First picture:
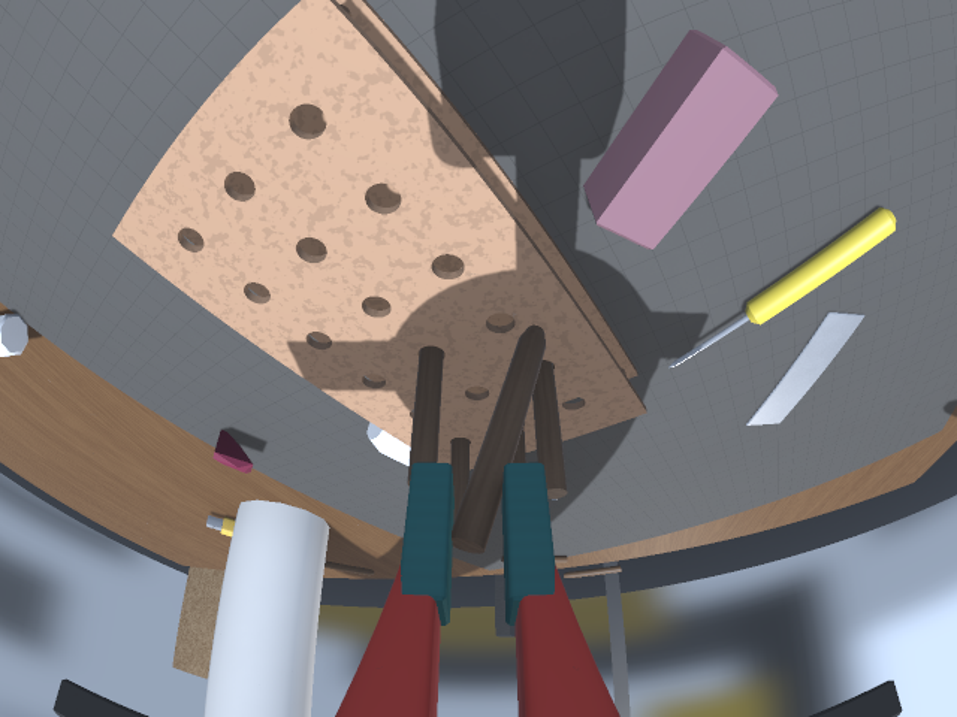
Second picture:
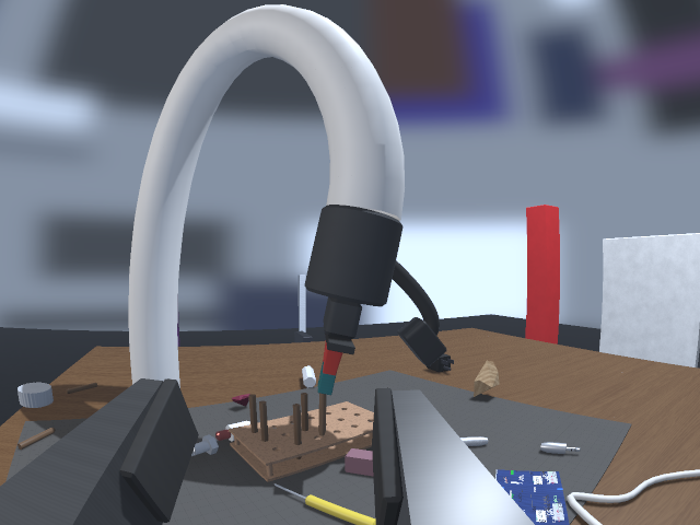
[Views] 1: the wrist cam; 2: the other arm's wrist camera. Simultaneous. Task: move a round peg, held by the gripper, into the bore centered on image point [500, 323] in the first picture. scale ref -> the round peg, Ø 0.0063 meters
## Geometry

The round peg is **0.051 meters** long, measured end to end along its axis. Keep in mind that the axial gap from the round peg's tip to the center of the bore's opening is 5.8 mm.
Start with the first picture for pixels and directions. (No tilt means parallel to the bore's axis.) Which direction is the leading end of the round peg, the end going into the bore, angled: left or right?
right

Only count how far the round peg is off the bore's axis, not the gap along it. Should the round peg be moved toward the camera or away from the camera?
away from the camera

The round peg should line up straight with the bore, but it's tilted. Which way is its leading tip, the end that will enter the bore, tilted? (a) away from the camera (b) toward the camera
a

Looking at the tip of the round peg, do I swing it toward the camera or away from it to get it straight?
Toward

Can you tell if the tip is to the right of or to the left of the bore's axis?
Right

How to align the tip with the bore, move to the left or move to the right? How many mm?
8.0 mm left
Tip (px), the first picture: (535, 331)
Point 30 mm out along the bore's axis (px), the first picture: (504, 433)
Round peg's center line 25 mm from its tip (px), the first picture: (507, 420)
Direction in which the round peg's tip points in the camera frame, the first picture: [0.29, -0.71, 0.64]
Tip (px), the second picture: (321, 435)
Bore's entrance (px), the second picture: (318, 437)
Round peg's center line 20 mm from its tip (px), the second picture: (322, 412)
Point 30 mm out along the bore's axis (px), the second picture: (317, 406)
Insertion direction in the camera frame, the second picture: [0.00, 1.00, -0.01]
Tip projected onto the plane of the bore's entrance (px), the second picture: (322, 441)
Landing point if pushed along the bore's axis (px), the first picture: (533, 313)

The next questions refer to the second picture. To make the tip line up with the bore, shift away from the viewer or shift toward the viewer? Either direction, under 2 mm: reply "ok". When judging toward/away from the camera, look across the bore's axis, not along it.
Away
